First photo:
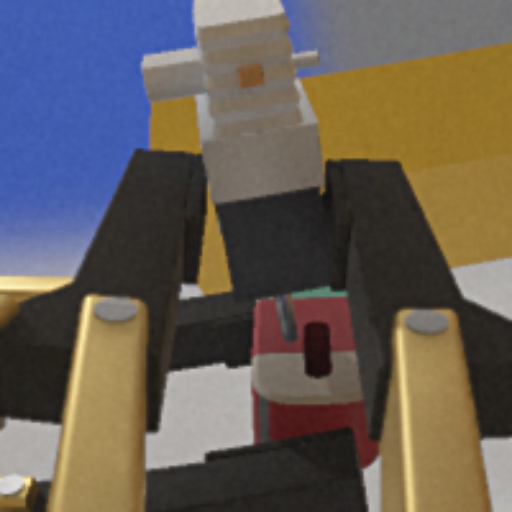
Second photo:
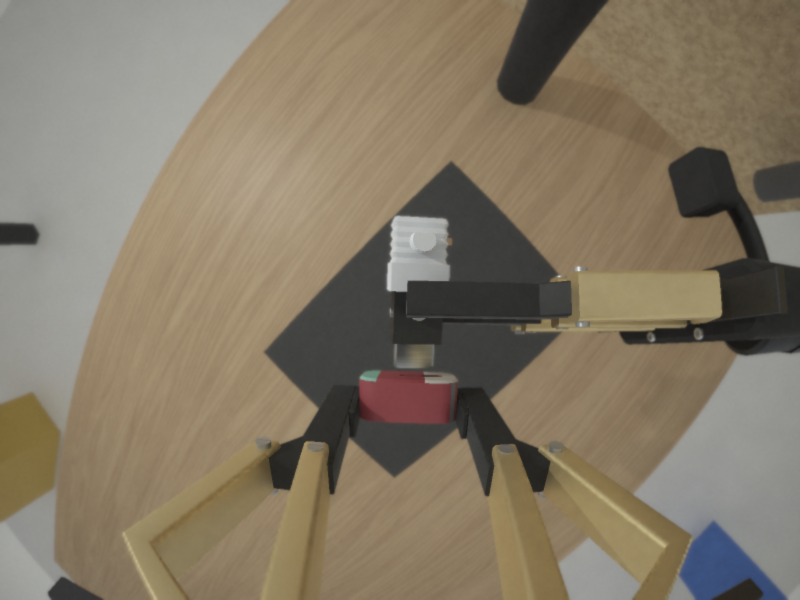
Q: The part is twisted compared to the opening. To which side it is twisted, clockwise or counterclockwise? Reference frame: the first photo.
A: Counterclockwise
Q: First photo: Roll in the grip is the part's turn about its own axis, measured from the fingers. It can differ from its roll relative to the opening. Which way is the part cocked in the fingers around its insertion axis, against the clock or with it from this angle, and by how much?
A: Against the clock, 6°
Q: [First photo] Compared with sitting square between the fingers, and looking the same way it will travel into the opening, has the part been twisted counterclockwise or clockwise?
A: counterclockwise
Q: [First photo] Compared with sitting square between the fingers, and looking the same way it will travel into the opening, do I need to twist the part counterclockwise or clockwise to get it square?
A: clockwise
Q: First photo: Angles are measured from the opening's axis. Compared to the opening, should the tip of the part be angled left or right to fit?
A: Left.
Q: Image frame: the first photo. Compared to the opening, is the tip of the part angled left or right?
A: Right.
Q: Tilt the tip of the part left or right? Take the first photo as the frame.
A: Left
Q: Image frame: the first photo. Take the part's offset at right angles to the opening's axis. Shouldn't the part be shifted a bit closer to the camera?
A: Yes
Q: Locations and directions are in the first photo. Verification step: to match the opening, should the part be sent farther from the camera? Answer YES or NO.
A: NO
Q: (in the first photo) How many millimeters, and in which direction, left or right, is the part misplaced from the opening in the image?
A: 5.0 mm, left
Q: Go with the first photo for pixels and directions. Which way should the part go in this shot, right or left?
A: It should go right.
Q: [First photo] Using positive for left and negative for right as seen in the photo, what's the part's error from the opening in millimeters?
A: +5.0 mm
